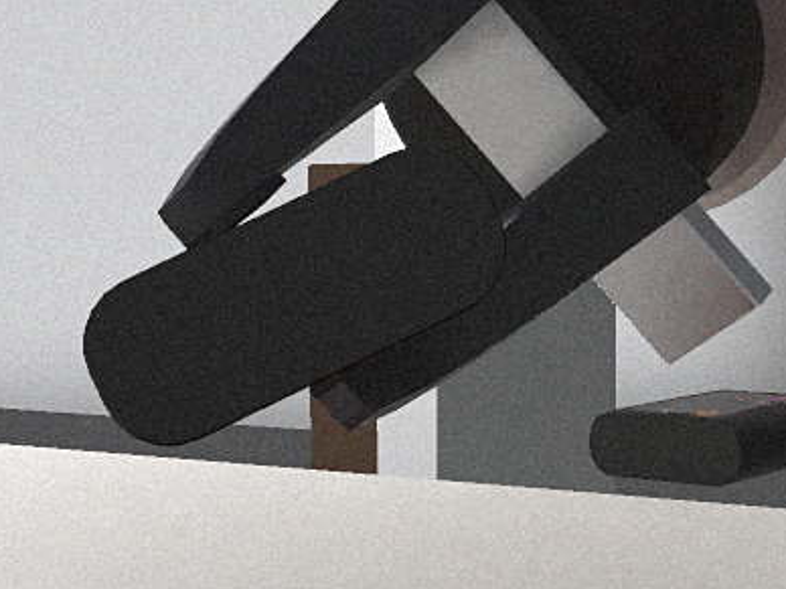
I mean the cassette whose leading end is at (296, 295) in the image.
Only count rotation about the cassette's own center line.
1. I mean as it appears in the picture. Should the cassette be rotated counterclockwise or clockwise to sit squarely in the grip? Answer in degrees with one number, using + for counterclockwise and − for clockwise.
16

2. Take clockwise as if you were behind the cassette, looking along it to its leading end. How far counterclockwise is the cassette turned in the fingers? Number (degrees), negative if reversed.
16

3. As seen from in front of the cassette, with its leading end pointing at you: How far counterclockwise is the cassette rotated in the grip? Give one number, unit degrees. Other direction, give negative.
-16
